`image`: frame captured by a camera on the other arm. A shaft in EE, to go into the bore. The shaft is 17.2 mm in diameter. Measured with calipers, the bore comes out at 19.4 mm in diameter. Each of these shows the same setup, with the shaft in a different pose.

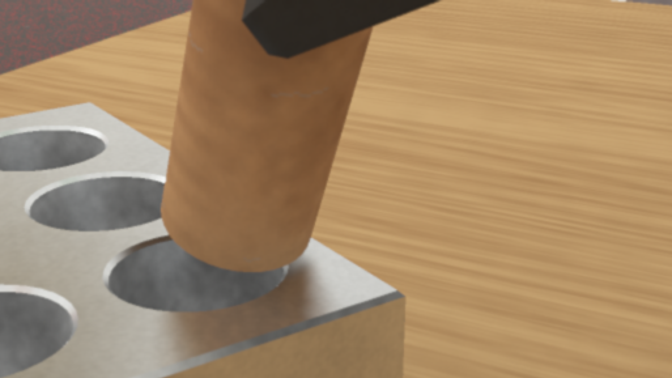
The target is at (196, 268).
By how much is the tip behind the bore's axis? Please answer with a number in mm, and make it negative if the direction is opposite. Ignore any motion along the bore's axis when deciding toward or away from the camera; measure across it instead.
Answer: 4
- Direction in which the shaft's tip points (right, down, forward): [-0.23, 0.68, 0.69]

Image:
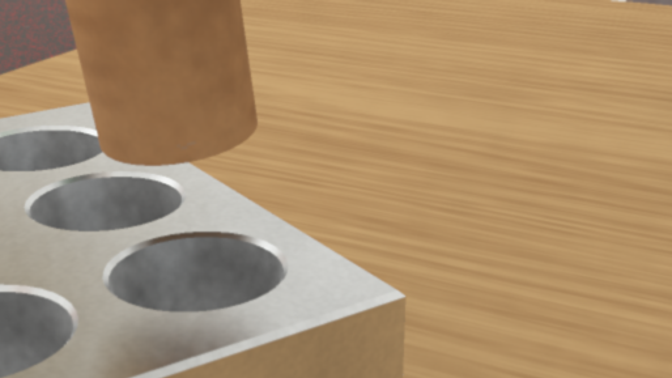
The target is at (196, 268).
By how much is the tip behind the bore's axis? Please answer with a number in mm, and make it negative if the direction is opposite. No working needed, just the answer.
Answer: 5
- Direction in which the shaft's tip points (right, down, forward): [0.10, 0.83, 0.55]

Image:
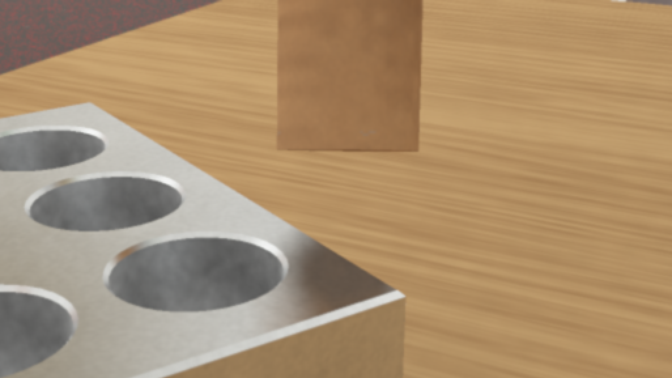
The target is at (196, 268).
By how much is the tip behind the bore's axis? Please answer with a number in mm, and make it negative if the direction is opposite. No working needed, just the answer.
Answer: 15
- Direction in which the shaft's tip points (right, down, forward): [-0.01, 0.99, 0.16]

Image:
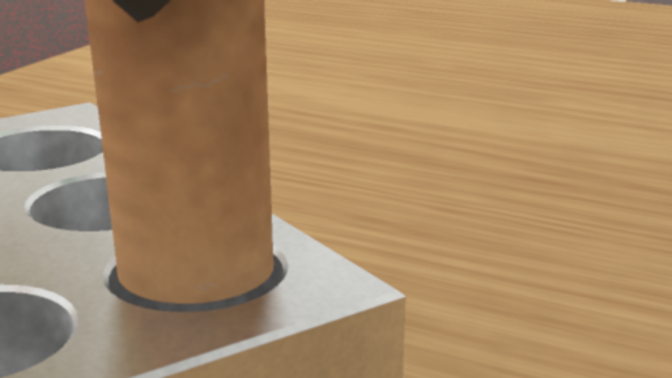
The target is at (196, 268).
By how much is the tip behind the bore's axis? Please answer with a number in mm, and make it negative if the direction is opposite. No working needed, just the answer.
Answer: 0
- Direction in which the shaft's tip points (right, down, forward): [0.01, 0.87, 0.49]

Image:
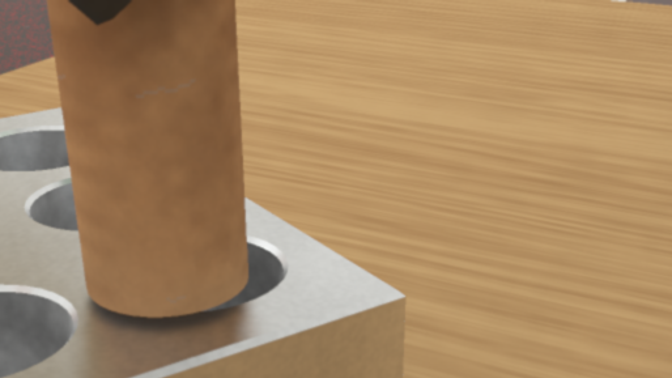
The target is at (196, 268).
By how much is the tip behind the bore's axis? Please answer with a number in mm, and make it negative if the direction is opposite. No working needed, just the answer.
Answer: -4
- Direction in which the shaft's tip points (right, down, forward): [0.01, 0.87, 0.49]

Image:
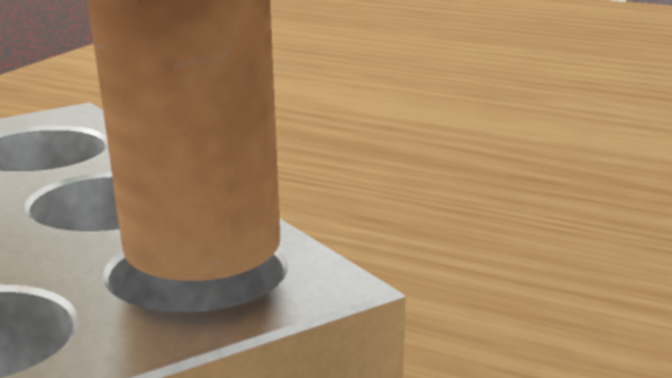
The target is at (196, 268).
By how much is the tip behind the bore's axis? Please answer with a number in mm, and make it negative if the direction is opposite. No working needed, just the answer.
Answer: 0
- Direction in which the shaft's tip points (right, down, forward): [0.02, 0.84, 0.55]

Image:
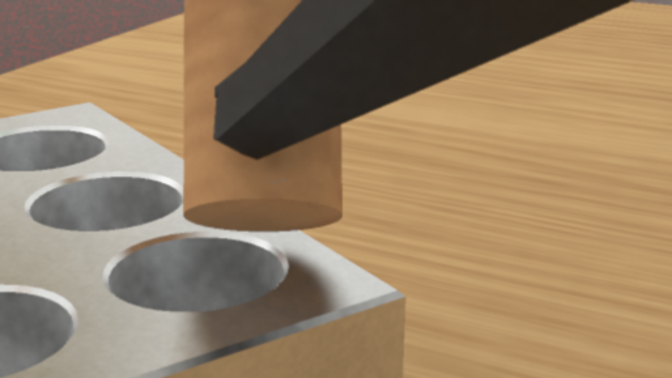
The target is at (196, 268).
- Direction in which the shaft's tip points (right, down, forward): [0.01, 1.00, -0.10]

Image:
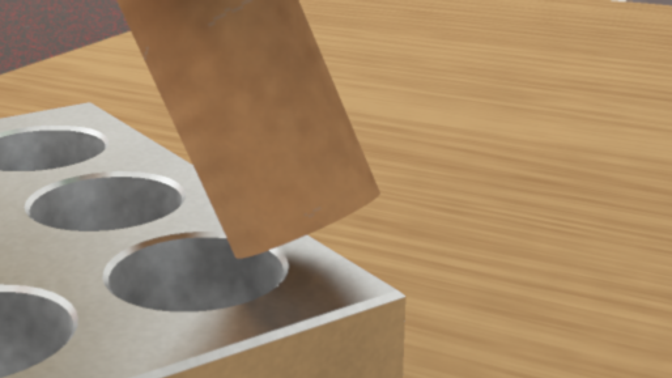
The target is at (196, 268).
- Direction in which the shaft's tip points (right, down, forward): [0.40, 0.89, 0.21]
